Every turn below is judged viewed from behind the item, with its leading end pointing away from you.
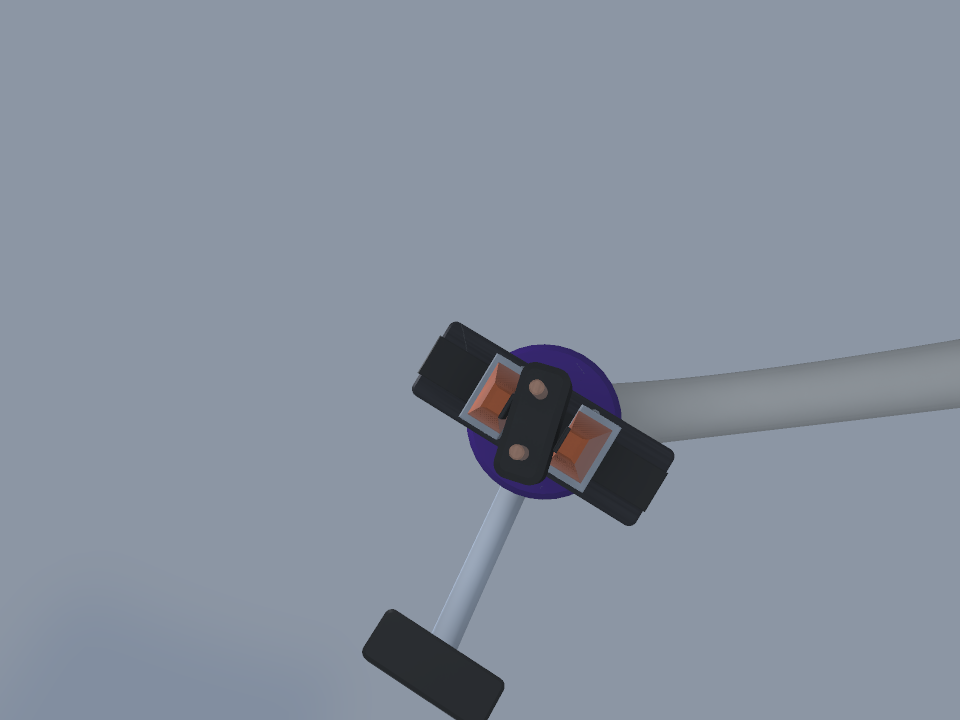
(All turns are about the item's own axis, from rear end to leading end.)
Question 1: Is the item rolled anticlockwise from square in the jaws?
no
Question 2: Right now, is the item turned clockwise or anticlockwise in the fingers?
clockwise
